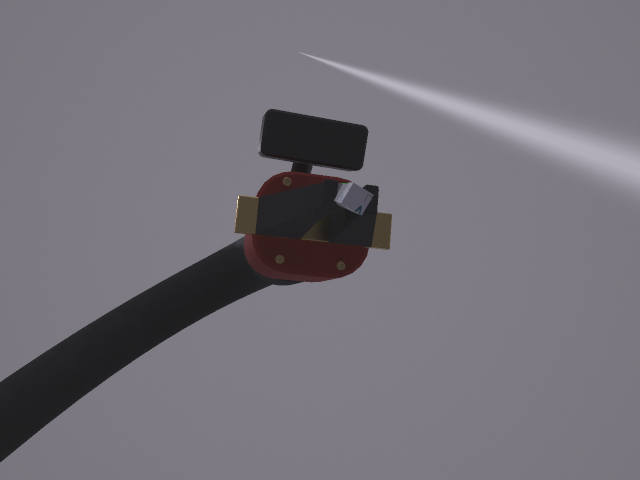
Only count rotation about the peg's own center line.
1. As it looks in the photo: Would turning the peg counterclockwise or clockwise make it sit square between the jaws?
Counterclockwise
